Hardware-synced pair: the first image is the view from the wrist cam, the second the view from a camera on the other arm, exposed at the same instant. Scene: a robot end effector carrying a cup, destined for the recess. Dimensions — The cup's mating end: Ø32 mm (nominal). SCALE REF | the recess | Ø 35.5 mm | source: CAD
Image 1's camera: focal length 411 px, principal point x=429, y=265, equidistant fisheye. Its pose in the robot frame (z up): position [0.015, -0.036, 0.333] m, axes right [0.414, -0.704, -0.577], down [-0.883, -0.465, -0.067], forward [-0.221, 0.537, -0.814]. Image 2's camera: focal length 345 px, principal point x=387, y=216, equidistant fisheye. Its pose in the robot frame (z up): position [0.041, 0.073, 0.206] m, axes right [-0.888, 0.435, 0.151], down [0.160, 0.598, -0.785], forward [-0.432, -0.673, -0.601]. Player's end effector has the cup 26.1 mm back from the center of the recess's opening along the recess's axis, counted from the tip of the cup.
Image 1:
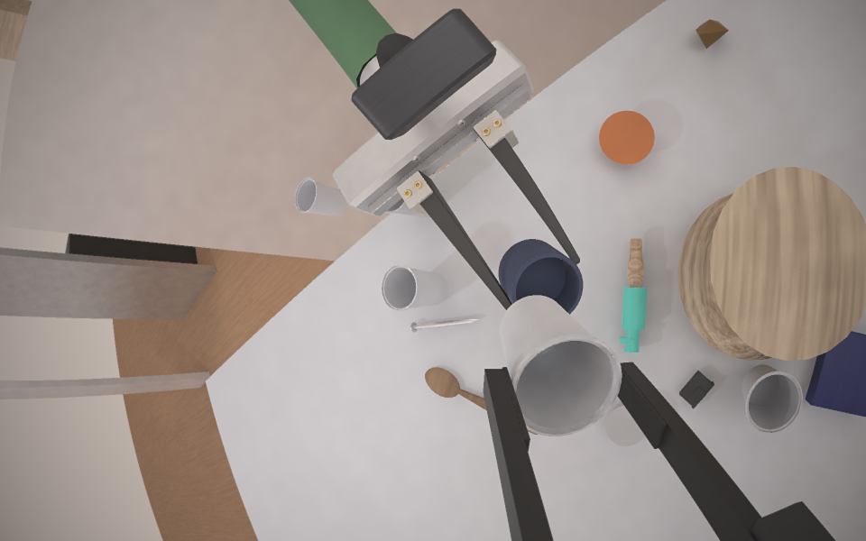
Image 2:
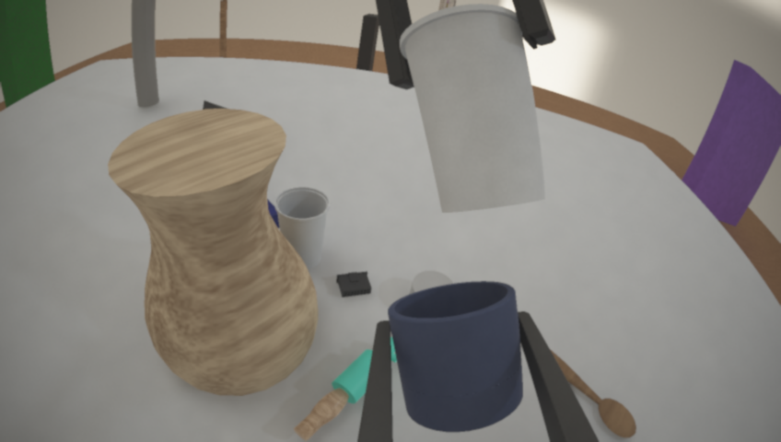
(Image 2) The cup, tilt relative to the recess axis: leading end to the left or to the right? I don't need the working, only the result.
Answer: left
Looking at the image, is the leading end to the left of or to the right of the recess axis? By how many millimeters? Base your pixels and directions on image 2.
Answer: right, 17.4 mm
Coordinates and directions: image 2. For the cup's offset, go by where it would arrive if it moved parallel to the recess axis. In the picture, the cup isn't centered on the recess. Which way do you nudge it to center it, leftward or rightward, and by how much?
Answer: Leftward, 17.4 mm
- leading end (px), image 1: x=533, y=327
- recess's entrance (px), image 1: x=548, y=290
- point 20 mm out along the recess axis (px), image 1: x=560, y=303
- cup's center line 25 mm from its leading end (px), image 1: x=546, y=351
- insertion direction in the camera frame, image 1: [-0.03, -0.26, 0.97]
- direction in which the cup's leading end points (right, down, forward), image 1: [0.01, -0.26, 0.97]
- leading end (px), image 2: x=493, y=205
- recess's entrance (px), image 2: x=450, y=298
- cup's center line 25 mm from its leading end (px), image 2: x=480, y=124
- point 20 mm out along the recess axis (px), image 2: x=440, y=235
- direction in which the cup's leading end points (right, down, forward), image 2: [0.15, 0.99, 0.03]
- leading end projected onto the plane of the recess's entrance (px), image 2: x=505, y=288
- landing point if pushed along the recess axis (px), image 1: x=520, y=307
